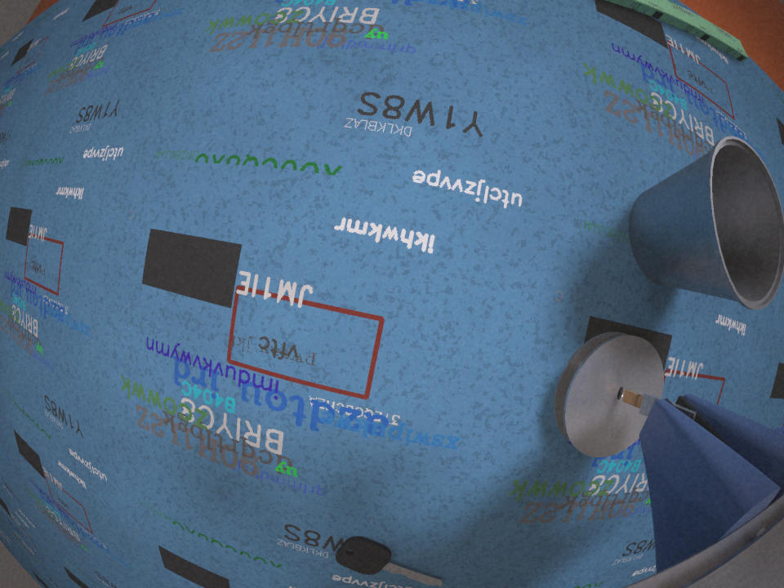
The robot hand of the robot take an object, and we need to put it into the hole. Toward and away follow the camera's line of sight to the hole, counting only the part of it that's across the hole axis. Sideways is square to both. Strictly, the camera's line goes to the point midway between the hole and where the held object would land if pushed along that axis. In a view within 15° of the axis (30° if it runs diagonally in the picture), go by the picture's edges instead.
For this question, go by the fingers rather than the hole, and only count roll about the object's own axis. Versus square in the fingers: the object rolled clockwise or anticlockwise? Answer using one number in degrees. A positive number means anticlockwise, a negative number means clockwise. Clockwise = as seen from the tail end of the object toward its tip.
-0.1
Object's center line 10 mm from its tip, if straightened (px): (639, 403)
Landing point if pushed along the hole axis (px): (620, 393)
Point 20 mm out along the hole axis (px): (650, 409)
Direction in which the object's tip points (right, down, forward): [-0.30, -0.09, 0.95]
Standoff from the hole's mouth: 2.8 mm
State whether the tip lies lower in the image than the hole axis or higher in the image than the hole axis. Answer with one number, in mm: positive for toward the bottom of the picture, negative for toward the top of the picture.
0.0
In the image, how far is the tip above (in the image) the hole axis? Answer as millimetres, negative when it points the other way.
0.0
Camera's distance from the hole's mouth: 14.4 cm
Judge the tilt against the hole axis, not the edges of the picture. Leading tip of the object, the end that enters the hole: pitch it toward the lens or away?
Away
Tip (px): (624, 395)
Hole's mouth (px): (620, 393)
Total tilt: 19.9 deg
